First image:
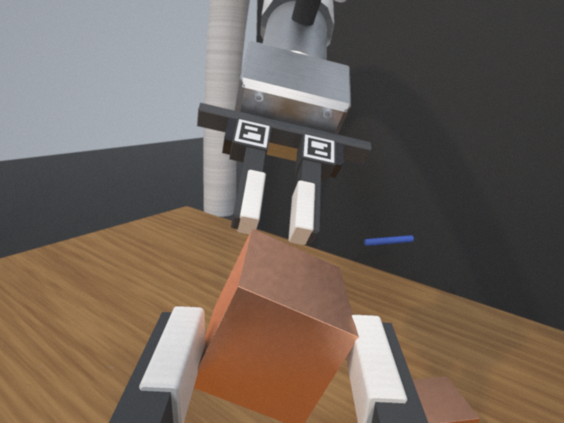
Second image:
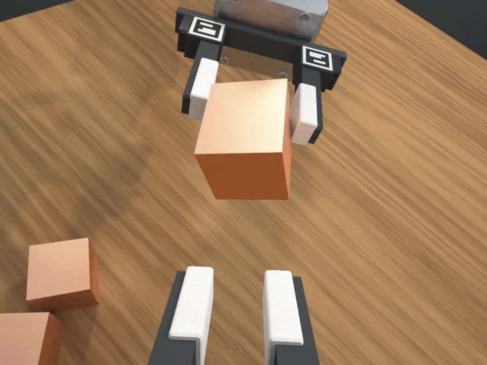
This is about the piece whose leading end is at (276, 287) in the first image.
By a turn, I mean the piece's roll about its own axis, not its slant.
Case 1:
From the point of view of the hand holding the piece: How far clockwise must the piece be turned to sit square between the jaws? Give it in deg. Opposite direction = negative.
-22.7
